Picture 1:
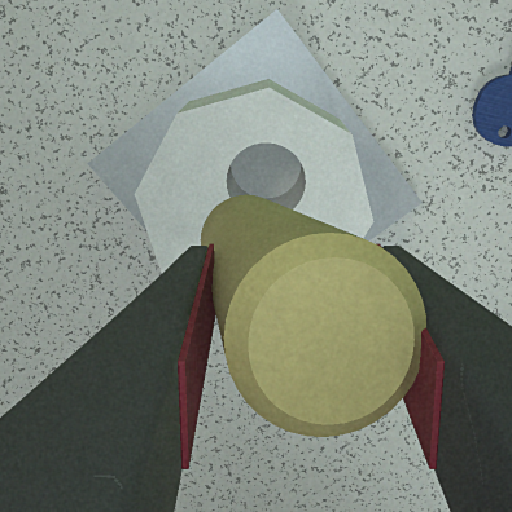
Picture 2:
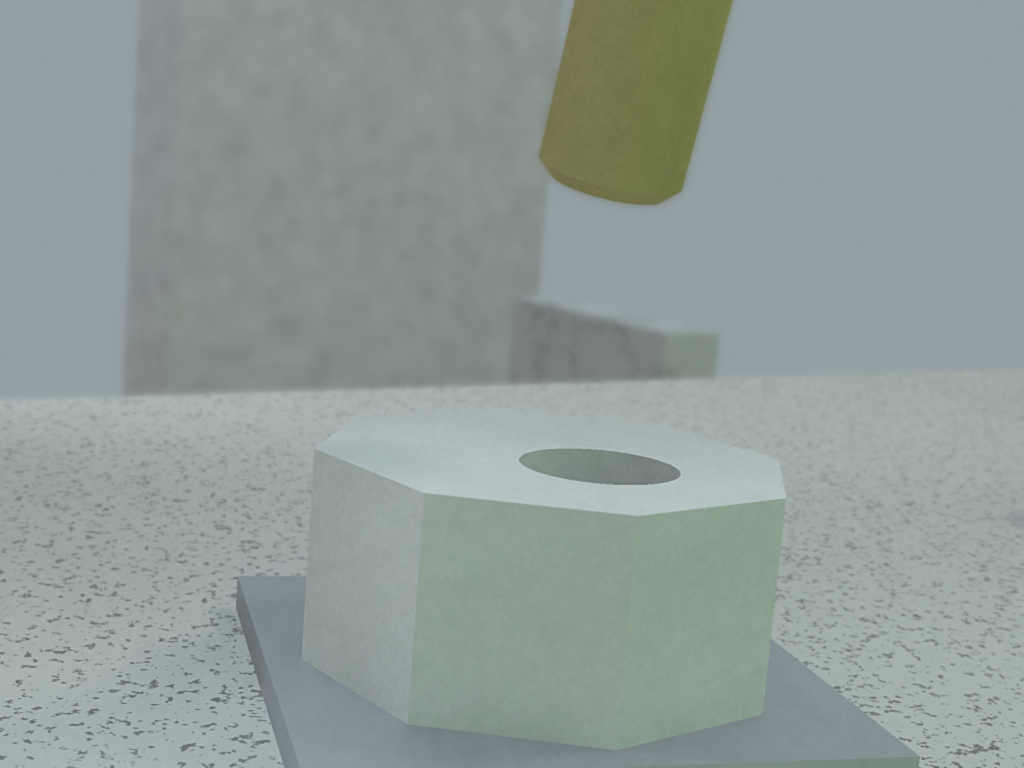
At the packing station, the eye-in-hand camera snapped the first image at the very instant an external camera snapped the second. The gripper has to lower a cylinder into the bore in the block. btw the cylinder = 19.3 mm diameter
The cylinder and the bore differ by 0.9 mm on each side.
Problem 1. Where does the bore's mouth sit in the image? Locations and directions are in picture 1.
(266, 181)
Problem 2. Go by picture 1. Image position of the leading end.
(245, 239)
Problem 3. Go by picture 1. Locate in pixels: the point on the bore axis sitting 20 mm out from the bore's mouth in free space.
(266, 201)
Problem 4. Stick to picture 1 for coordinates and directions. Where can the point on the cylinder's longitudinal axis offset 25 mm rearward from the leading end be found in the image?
(259, 255)
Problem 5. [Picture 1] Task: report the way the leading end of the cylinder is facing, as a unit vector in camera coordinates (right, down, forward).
[-0.13, -0.06, 0.99]
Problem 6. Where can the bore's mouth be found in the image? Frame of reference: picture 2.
(599, 465)
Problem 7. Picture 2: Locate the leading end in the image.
(607, 186)
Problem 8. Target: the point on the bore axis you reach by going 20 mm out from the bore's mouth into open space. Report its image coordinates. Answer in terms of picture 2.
(613, 314)
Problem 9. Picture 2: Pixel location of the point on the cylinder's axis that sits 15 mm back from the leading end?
(635, 73)
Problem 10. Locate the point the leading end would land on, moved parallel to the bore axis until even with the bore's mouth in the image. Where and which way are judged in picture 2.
(583, 455)
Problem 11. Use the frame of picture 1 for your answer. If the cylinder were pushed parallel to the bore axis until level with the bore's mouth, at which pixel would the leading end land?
(249, 196)
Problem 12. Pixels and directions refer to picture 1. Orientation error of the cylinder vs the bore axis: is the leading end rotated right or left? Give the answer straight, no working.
Left
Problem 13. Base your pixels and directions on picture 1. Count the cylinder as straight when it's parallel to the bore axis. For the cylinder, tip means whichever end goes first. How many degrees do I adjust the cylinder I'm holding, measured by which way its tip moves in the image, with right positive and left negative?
7°
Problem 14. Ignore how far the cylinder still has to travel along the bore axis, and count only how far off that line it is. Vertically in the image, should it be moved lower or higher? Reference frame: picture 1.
Higher
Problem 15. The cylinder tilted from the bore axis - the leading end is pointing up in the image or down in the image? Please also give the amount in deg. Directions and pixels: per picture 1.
12° down
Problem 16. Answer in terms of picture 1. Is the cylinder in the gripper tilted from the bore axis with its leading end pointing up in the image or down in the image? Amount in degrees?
12° down
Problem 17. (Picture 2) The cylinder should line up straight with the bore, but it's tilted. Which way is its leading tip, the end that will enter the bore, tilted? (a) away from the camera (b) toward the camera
a
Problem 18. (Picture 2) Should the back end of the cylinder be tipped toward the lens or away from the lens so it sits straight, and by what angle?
Away from the lens, 11°
